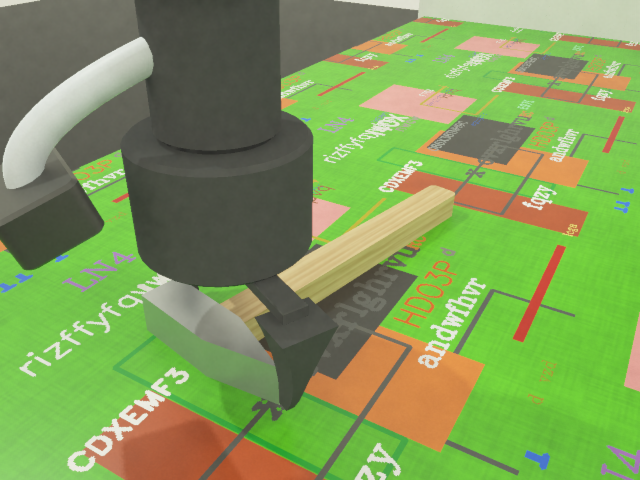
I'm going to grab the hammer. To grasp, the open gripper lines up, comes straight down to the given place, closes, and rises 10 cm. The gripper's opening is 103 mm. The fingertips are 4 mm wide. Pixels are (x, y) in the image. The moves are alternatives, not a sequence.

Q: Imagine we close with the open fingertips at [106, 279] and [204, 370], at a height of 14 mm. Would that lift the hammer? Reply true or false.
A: false

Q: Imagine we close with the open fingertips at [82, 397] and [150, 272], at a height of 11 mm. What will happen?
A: The fingers miss it, and close on air.

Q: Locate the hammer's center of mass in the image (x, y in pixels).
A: [227, 320]

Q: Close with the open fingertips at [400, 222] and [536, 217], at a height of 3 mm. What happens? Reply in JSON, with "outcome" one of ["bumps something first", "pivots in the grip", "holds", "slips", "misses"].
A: {"outcome": "bumps something first"}

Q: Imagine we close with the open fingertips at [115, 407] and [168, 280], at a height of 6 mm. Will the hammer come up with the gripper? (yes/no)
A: no

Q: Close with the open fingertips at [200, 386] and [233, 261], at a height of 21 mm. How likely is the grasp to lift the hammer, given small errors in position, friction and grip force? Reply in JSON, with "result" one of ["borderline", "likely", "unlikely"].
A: {"result": "borderline"}
